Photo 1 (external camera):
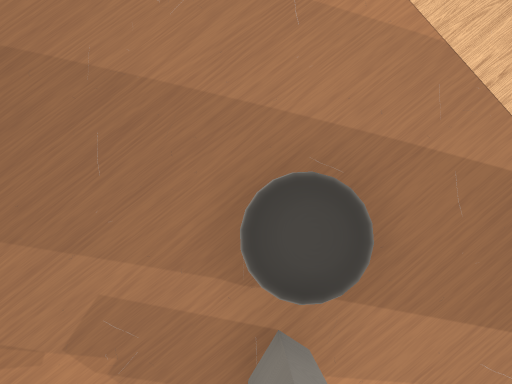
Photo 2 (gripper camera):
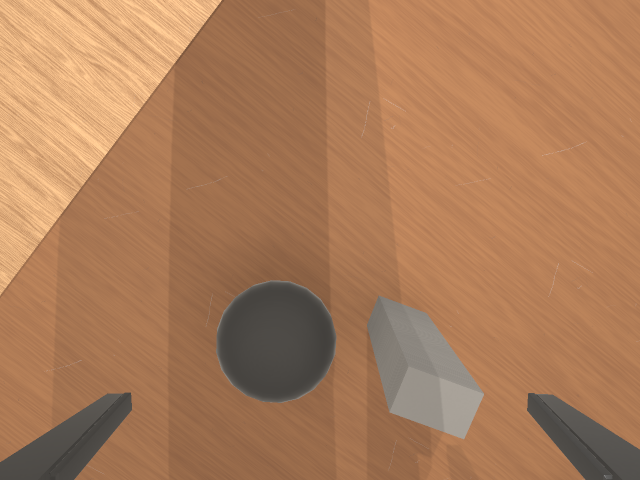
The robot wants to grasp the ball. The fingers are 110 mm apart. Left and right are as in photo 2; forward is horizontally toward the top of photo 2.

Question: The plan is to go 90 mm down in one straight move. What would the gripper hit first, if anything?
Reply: Nothing
